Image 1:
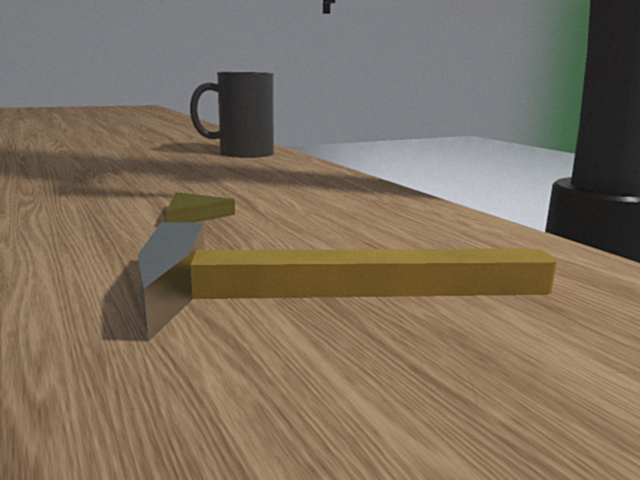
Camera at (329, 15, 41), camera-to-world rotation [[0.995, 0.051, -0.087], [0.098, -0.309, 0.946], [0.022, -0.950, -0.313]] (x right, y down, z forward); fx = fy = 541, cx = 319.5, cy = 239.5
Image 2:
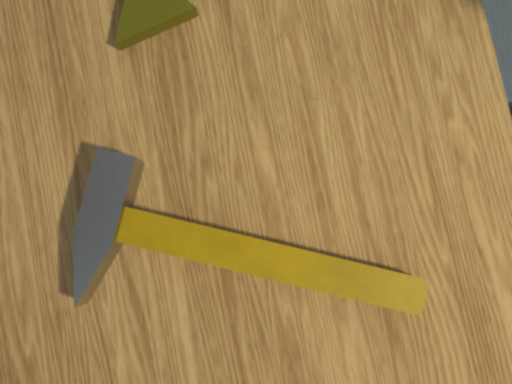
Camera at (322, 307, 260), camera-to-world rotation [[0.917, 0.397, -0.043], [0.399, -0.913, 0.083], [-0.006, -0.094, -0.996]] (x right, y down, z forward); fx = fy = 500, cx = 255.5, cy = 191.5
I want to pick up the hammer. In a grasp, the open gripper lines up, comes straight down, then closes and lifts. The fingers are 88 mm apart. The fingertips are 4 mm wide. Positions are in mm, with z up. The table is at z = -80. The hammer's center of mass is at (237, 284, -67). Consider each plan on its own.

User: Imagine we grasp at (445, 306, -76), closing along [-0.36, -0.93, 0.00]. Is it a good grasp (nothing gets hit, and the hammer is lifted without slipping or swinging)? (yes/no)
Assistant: no

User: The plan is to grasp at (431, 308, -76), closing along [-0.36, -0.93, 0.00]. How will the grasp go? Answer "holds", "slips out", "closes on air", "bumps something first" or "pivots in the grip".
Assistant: slips out
